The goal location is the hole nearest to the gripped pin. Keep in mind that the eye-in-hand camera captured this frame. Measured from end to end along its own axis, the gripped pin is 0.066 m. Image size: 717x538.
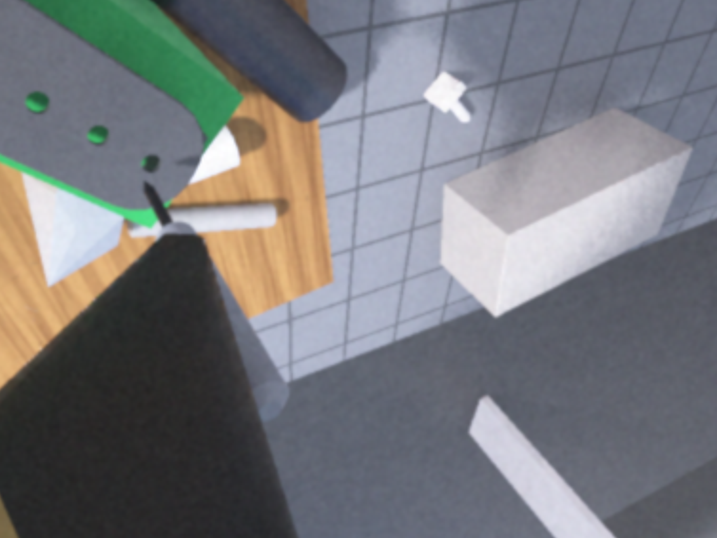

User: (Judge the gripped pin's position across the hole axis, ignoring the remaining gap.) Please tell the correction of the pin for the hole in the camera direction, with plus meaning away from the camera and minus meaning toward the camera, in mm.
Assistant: +1 mm
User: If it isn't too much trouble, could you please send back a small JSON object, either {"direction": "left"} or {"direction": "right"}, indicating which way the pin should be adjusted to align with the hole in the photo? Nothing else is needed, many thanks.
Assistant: {"direction": "right"}
